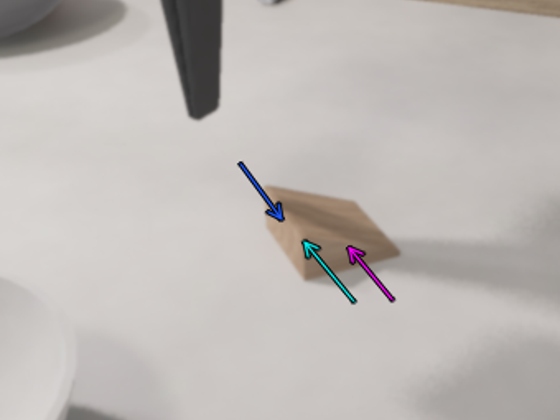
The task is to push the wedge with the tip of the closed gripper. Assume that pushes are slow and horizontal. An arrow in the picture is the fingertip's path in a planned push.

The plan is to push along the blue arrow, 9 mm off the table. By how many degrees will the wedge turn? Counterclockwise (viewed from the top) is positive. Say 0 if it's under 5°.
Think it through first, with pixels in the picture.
The push goes from (240, 163) to (281, 218).
In the picture, it goes mostly down.
The center of mass is at (319, 229).
The push's line passes left of the center of mass.
Pushing down, left of the center of mass, turns it counterclockwise.
Answer: 20
